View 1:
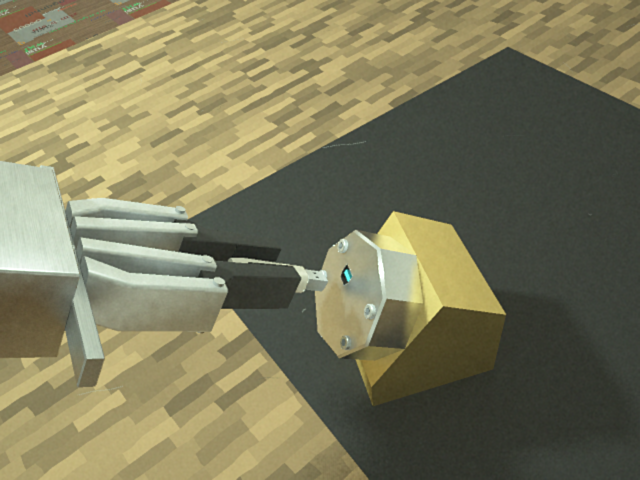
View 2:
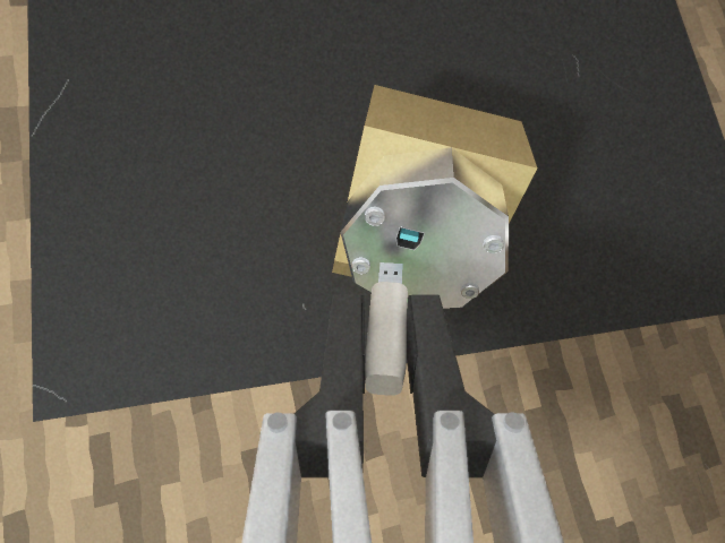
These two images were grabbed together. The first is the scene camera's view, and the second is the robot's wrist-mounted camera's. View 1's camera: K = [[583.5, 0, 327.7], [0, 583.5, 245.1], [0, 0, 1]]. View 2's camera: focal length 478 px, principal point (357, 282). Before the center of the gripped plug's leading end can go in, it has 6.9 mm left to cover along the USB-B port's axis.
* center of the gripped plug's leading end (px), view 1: (322, 282)
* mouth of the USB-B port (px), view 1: (346, 275)
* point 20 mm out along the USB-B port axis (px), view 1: (311, 270)
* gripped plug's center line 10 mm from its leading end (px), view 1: (305, 280)
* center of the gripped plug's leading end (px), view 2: (390, 270)
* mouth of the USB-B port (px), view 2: (408, 239)
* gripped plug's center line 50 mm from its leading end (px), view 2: (383, 384)
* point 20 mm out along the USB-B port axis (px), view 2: (406, 275)
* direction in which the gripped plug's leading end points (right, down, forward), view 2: [0.09, -0.66, 0.74]
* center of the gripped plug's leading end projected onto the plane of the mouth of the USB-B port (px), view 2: (392, 258)
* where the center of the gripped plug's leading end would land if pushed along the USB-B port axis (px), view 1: (334, 284)

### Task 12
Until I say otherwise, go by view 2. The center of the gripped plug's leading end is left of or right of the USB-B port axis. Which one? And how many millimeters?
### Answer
left, 5.6 mm

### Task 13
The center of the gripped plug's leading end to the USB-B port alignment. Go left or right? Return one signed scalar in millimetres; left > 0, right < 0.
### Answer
-5.6

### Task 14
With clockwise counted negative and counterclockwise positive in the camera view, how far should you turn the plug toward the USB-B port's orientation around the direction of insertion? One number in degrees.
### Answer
-11.5°

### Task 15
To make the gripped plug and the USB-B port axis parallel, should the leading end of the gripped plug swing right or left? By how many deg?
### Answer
right, 1.3°

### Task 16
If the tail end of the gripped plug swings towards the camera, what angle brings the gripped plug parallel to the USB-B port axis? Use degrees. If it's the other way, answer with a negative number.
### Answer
-0.1

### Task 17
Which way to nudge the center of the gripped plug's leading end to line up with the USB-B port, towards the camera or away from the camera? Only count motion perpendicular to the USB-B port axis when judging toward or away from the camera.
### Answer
towards

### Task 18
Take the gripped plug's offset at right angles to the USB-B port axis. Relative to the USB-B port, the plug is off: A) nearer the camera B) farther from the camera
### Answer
B

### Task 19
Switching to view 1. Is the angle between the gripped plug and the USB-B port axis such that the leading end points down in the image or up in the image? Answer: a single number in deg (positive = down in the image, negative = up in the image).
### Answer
-0.6
